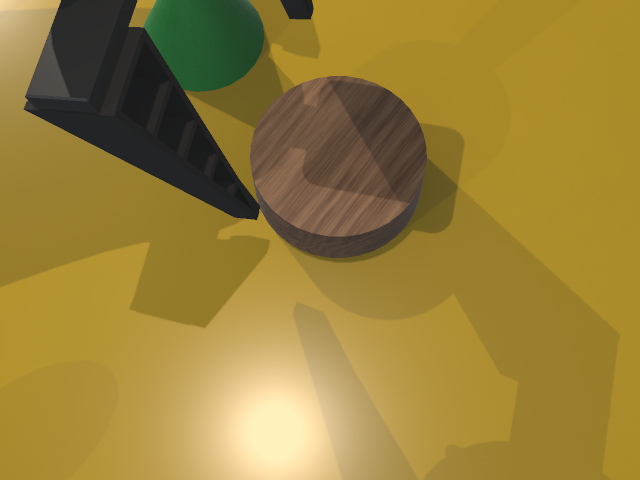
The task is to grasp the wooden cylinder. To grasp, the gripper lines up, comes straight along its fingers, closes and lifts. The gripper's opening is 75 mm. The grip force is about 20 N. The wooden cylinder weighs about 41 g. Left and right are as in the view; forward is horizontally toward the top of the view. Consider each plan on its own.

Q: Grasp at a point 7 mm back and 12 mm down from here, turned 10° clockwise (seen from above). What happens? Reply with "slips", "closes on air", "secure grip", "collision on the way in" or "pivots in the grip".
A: slips

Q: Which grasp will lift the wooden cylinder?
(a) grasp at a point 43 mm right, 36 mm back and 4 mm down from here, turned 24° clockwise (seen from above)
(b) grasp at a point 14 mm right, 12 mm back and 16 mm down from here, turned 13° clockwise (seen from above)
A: (b)

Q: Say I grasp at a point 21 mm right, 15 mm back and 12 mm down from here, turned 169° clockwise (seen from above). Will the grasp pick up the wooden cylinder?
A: Yes.

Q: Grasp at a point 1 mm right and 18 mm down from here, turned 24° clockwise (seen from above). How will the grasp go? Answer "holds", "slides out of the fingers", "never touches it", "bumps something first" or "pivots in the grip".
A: slides out of the fingers

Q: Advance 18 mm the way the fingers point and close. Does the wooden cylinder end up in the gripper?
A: No.

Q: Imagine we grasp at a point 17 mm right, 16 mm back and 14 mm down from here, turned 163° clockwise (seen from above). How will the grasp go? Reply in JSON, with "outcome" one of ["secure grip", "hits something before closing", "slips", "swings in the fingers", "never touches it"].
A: {"outcome": "secure grip"}
